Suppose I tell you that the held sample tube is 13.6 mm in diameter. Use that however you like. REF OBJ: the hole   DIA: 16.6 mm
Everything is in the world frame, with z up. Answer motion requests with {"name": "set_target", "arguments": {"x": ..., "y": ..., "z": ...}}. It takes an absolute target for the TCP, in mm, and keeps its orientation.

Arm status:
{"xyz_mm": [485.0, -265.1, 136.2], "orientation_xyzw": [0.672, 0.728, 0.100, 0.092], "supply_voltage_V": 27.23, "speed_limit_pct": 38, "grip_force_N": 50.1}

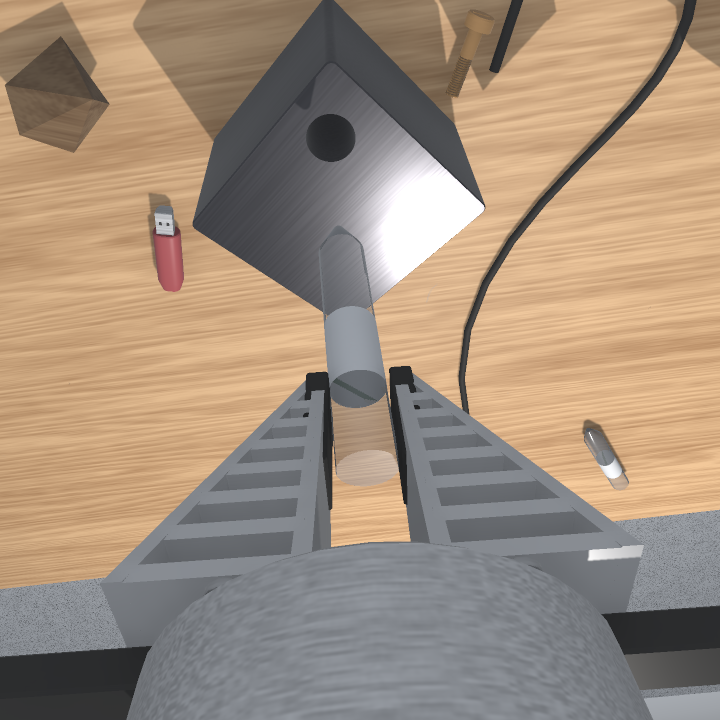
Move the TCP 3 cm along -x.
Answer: {"name": "set_target", "arguments": {"x": 455.0, "y": -265.1, "z": 136.2}}
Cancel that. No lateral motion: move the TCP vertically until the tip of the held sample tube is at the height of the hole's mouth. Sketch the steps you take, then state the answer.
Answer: Now at [485.0, -265.1, 136.2]
Move by [0.0, 0.0, -33.3]
x: 485.0 + 0.0 = 485.0
y: -265.1 + 0.0 = -265.1
z: 136.2 - 33.3 = 102.9
Answer: {"name": "set_target", "arguments": {"x": 485.0, "y": -265.1, "z": 102.9}}
